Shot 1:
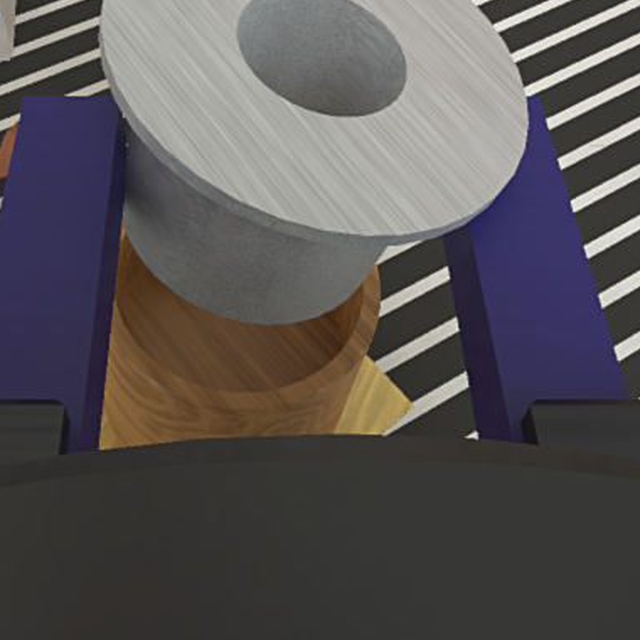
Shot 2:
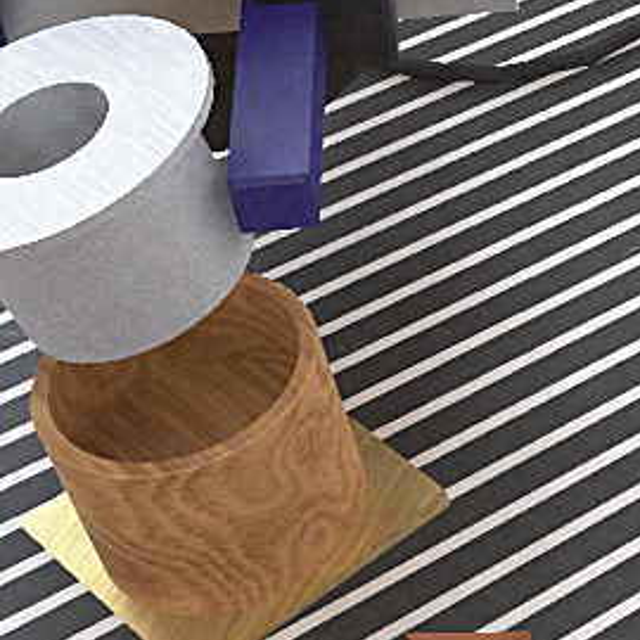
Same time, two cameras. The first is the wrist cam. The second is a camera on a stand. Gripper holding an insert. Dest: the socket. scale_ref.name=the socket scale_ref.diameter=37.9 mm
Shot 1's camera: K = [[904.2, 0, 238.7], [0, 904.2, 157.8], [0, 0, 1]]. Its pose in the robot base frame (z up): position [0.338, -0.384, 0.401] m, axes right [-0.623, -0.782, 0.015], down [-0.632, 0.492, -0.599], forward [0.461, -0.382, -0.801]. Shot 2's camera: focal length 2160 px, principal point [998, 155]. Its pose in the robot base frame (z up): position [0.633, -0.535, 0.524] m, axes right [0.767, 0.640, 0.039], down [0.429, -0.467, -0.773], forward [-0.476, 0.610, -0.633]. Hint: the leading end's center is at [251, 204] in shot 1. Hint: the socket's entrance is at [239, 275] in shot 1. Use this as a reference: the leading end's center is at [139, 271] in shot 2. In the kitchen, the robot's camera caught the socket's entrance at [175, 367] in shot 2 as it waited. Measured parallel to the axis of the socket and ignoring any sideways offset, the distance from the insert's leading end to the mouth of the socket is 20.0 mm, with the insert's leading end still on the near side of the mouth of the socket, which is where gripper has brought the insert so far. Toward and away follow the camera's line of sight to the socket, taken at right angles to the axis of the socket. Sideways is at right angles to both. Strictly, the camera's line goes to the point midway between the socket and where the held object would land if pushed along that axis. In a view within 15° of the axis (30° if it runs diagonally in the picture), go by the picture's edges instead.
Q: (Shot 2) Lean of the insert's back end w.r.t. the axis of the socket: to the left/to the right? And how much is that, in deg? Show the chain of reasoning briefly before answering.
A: Leading end at [139, 271]
20 mm back along its center line: [75, 177]
If it were straight, that would be at [99, 174]
The difference has a component of 23.7 px to the left
At about 7.52 px/mm, that's 23.7 / 7.52 = 3.2 mm
Its back end leans asin(3.2 / 20) = 9° that way, so its leading end points to the right
=> left, 9°
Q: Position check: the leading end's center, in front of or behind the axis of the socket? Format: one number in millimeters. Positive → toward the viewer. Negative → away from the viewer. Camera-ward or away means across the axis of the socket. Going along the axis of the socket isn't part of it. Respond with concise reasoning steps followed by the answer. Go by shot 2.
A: Shot 2: leading end at [139, 271], socket at [175, 367]
Shot 1: leading end at [251, 204], socket at [239, 275]
Let g be the gap along the axis, d the offset away from shot 2's camera, and s the offset to the right in shot 2
s ≈ 0.5 mm
In shot 2 it looks 15.3 mm out along the axis: 0.72 g + 0.7 d = 15.3
In shot 1 it looks 9.6 mm out along the axis: 0.54 g - 0.75 d - 0.37 s = 9.6
Solving: g = 20.0 mm, d = 1.3 mm
=> -1.3
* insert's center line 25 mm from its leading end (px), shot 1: [309, 78]
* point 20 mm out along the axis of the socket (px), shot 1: [251, 195]
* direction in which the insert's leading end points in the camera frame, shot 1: [-0.25, 0.61, 0.76]
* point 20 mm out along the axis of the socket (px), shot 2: [138, 278]
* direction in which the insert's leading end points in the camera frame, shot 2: [0.19, 0.71, 0.68]
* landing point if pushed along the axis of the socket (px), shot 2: [176, 360]
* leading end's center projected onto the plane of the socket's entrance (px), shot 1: [239, 283]
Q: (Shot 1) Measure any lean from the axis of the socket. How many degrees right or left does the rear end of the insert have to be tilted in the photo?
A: 10° left.
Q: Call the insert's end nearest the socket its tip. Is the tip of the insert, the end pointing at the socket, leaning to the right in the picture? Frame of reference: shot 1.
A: No
